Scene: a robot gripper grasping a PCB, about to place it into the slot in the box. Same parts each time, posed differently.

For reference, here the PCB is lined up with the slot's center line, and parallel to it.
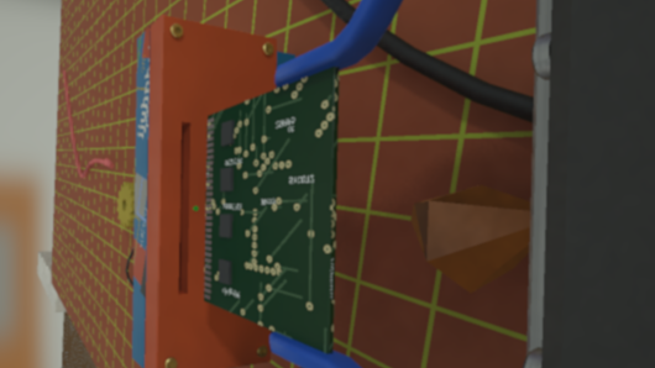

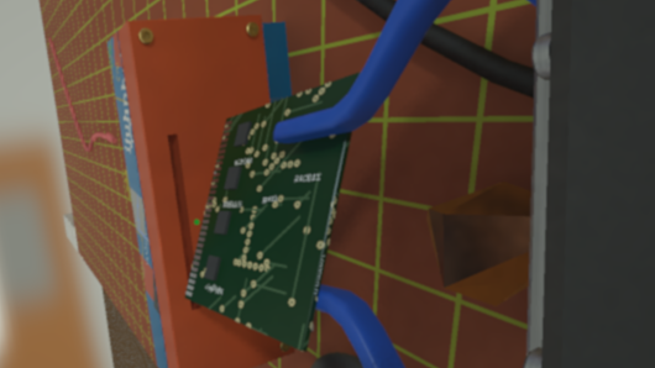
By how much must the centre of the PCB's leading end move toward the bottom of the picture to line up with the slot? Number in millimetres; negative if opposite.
7.5
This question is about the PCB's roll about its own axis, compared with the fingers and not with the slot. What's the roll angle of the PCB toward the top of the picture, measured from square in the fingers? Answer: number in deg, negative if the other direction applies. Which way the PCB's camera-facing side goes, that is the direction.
14
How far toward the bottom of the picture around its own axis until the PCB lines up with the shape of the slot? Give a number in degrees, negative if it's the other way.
26
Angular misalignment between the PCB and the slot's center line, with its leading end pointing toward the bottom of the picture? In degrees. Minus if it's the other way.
5
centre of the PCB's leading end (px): (207, 207)
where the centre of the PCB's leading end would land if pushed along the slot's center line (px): (194, 205)
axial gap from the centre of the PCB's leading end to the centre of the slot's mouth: 9.6 mm

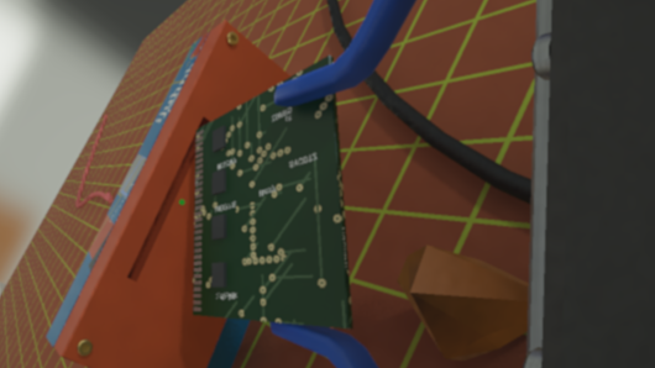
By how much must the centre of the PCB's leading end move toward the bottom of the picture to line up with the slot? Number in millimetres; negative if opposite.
-8.0
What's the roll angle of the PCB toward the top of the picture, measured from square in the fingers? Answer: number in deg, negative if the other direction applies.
9
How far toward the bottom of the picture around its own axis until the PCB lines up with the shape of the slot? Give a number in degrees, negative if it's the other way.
-20
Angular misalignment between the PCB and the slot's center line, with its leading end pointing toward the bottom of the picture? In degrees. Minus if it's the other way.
9
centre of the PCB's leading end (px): (196, 217)
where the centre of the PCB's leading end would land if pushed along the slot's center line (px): (180, 218)
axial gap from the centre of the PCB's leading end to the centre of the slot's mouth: 10.0 mm

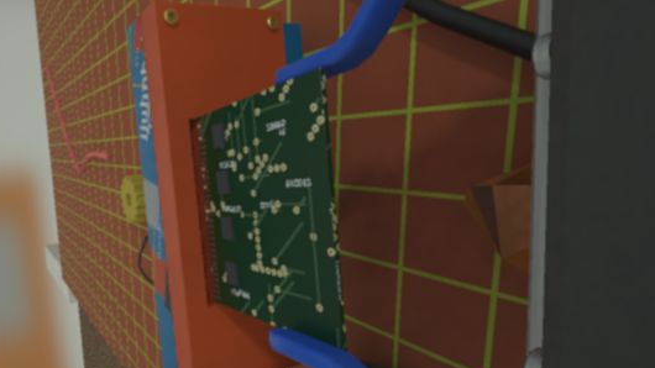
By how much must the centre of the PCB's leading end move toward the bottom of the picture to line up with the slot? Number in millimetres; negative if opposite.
1.0
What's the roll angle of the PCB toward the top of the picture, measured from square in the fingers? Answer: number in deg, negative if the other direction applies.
-8
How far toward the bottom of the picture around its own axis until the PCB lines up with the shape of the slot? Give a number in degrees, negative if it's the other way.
0
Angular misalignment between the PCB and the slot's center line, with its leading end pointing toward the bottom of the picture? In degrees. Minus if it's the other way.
0
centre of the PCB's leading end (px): (207, 210)
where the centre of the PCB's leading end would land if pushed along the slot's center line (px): (204, 210)
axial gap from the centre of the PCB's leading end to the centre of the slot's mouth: 1.9 mm

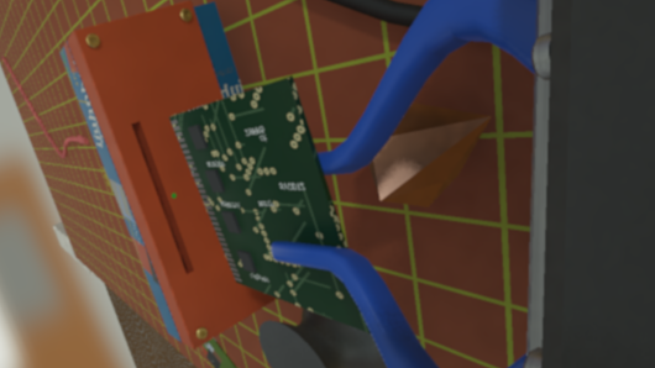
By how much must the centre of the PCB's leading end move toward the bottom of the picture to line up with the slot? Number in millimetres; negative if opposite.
-1.1
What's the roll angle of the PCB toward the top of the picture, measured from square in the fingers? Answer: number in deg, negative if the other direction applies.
-28
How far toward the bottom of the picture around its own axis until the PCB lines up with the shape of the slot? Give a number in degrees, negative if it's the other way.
-5
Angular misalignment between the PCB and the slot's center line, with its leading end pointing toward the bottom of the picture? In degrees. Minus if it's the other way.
-3
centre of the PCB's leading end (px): (205, 203)
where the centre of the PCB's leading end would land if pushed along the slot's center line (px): (169, 202)
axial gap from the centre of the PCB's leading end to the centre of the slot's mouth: 26.9 mm

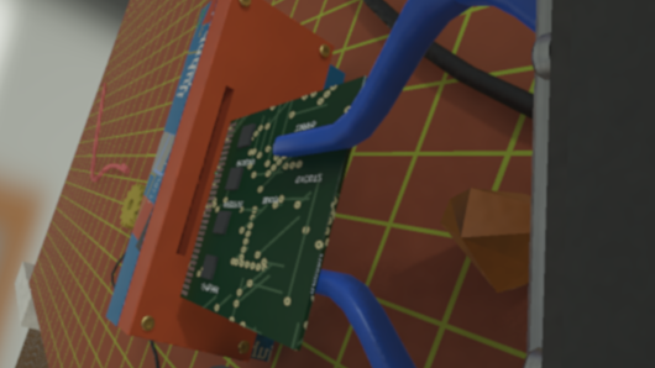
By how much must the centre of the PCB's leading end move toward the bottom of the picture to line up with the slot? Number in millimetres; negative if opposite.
-13.2
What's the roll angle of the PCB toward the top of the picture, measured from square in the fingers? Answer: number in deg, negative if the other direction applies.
17
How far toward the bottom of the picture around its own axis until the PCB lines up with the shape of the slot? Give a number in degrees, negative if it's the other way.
0
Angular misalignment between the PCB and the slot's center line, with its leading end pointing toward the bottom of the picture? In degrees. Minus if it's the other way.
0
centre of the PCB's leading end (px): (207, 207)
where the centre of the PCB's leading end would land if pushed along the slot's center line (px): (194, 207)
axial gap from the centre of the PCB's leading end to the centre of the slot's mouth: 8.6 mm

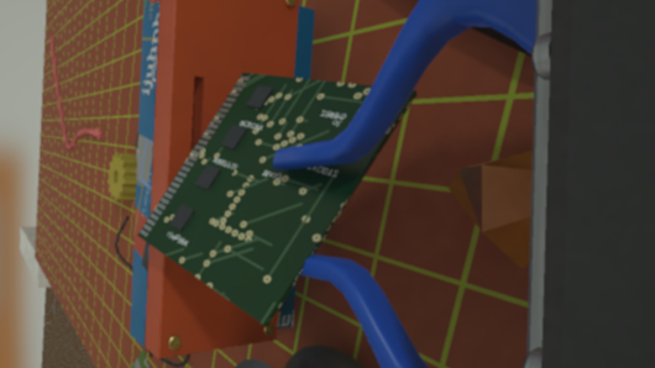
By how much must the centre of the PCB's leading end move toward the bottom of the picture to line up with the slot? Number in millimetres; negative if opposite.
6.1
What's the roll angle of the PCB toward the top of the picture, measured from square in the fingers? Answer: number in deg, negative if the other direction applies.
26
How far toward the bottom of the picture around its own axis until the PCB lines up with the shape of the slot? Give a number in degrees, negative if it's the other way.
29
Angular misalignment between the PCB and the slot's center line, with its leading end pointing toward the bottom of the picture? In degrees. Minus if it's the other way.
-17
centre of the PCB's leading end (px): (191, 155)
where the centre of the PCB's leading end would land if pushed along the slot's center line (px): (183, 155)
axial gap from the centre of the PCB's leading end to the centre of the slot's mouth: 4.9 mm
